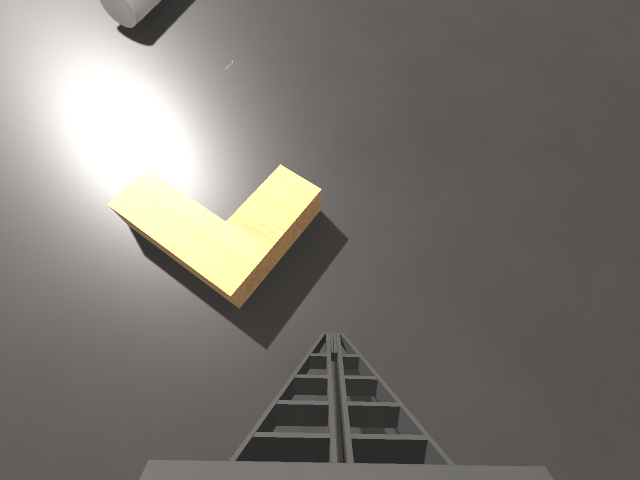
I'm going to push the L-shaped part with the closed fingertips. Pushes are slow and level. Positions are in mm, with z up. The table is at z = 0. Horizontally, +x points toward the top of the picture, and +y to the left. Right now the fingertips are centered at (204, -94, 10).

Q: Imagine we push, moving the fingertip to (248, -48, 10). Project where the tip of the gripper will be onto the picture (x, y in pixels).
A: (246, 254)

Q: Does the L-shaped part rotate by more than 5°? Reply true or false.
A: false

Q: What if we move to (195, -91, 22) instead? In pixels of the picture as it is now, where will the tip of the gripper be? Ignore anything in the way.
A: (327, 352)
